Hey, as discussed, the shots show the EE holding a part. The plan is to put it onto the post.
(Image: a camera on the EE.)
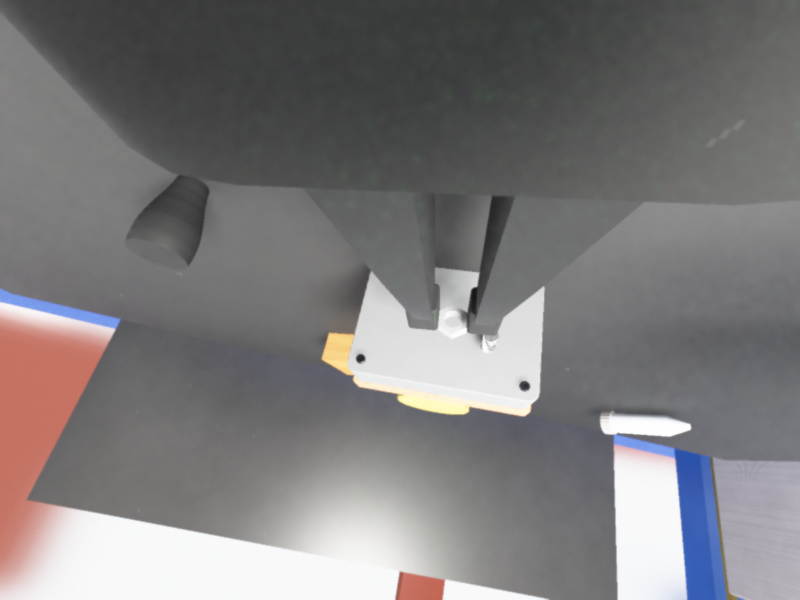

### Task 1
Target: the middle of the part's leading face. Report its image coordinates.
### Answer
[452, 324]
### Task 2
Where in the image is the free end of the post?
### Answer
[490, 335]
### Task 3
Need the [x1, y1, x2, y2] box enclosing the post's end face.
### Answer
[482, 327, 499, 342]
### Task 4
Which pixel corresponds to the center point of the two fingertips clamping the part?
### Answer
[453, 319]
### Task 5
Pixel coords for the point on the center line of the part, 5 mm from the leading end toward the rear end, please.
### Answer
[452, 319]
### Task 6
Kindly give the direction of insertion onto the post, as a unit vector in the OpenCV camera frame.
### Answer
[0.10, 0.42, 0.90]
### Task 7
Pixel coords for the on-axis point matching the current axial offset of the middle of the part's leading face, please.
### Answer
[493, 328]
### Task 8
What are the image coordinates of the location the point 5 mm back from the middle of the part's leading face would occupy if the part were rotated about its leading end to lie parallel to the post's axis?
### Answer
[453, 319]
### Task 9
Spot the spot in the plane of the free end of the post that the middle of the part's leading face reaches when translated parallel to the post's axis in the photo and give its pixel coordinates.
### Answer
[452, 331]
